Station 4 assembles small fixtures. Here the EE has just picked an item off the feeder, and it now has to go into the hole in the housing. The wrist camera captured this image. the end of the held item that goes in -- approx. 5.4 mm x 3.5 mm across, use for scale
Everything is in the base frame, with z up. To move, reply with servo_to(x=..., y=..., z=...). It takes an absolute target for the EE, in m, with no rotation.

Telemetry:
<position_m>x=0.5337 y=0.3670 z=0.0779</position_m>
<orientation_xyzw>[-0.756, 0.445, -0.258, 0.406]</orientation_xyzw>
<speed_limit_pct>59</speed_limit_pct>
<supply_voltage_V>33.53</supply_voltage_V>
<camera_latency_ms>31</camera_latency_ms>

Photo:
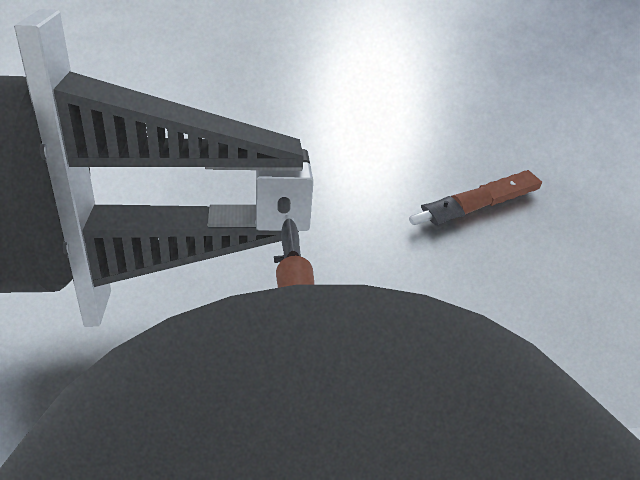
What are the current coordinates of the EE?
x=0.5337 y=0.3670 z=0.0779
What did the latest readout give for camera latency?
31 ms
